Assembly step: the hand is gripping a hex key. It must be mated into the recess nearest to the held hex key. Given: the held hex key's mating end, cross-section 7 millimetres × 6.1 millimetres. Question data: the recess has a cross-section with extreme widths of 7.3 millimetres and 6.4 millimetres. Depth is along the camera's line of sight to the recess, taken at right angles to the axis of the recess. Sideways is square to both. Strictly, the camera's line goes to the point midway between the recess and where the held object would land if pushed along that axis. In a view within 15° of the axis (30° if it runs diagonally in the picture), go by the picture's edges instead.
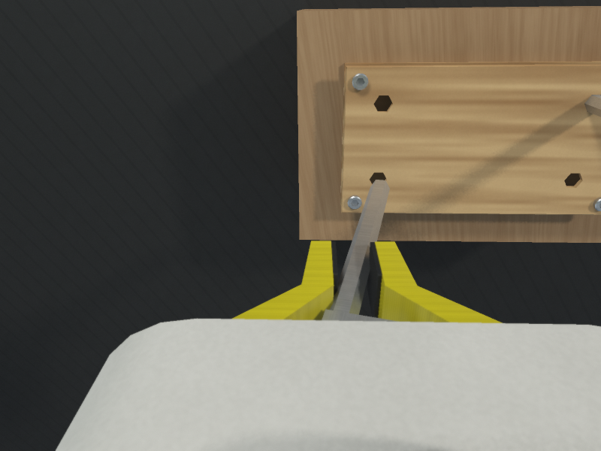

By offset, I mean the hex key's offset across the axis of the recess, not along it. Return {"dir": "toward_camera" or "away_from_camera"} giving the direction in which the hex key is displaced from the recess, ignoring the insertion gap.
{"dir": "toward_camera"}

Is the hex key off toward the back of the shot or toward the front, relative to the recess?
Toward the front

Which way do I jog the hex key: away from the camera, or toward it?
away

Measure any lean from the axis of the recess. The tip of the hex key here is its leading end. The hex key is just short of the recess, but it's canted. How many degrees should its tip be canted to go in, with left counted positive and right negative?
+13°

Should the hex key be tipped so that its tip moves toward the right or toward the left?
Its tip should move toward the left.

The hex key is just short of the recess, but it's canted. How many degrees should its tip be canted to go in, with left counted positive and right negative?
+13°
